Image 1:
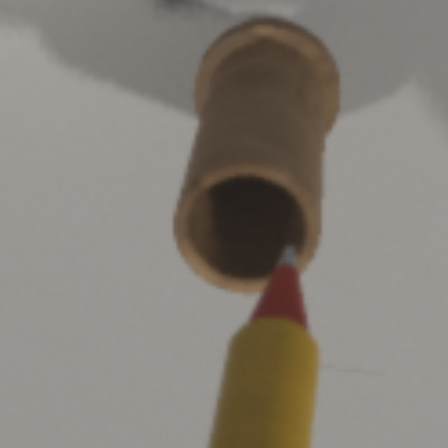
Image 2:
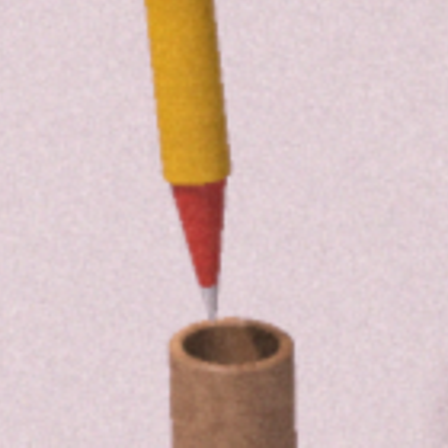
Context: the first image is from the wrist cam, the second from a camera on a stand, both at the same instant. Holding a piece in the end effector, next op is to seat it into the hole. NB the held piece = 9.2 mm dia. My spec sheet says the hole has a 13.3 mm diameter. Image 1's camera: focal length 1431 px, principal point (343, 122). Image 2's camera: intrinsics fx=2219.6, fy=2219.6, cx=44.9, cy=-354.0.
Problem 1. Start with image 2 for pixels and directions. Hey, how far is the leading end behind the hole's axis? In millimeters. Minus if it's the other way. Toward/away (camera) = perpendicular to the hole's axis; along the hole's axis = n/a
-4.5

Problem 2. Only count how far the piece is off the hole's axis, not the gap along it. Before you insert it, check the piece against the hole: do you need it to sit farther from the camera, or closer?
Farther

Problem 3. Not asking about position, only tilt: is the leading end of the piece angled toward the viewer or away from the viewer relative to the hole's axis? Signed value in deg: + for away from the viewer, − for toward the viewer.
-5.3

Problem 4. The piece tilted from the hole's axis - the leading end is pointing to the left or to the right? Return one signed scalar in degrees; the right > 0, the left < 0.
4.3

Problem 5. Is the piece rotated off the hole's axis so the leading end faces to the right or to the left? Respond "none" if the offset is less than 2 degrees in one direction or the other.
Right

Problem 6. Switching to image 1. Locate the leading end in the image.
(289, 249)

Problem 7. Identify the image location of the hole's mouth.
(247, 229)

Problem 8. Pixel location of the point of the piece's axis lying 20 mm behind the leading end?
(273, 359)

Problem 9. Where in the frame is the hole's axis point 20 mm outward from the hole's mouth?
(234, 315)

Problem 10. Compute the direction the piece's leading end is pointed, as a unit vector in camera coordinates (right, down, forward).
[0.05, -0.46, 0.89]

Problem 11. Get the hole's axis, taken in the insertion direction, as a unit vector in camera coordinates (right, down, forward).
[0.00, -0.36, 0.93]

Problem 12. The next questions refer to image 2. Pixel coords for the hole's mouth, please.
(231, 342)

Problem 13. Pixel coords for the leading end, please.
(212, 320)

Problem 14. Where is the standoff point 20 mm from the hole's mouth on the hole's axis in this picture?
(227, 197)

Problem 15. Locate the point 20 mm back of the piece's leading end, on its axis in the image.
(196, 169)

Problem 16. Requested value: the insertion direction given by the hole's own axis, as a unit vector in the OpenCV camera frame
[0.04, 0.99, 0.11]

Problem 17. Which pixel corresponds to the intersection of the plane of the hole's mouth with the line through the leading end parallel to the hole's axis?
(213, 356)

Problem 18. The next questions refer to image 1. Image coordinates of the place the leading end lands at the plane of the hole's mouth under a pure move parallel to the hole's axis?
(291, 230)

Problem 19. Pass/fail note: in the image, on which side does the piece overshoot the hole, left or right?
Right

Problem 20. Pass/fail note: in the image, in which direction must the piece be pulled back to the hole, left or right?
Left
